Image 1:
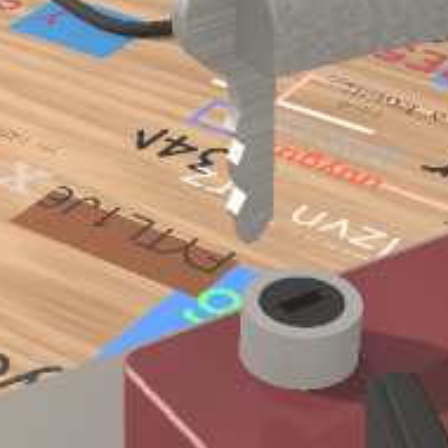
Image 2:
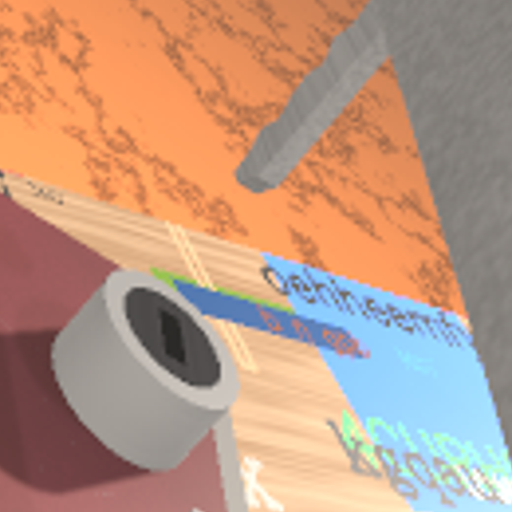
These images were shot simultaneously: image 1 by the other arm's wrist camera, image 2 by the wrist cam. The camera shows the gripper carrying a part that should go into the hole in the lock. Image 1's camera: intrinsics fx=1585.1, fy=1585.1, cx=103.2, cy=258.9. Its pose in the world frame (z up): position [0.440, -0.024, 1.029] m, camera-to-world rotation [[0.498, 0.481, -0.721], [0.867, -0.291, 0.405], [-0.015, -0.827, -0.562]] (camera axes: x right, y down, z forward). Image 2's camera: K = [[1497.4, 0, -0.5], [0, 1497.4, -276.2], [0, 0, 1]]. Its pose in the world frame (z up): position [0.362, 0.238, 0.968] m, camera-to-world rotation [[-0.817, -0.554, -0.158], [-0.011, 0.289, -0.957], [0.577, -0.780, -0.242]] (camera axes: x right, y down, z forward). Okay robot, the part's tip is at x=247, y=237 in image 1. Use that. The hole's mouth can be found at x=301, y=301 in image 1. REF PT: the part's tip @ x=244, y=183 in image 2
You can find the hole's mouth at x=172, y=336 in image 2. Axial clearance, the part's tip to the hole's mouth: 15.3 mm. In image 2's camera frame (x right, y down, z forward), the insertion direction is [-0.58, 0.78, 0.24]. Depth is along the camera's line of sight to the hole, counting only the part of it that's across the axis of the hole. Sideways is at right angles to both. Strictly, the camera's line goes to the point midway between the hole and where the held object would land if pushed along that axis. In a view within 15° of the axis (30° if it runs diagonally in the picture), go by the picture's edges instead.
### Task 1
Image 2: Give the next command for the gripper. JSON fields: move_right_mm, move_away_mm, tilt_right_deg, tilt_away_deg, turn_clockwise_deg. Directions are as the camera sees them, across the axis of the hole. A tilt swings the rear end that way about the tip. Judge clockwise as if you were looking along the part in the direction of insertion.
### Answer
{"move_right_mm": 5.0, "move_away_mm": -9.4, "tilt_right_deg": 1, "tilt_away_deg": -2, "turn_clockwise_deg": 1}
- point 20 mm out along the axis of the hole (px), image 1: x=309, y=190
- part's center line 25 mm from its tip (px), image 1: x=248, y=86
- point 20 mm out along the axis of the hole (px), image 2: x=285, y=209
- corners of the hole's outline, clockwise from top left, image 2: x=158, y=307, x=179, y=320, x=186, y=367, x=164, y=353
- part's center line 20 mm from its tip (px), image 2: x=354, y=53
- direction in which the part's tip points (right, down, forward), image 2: [-0.58, 0.79, 0.21]
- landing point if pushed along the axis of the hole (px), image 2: x=164, y=275
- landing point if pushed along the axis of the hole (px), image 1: x=243, y=322
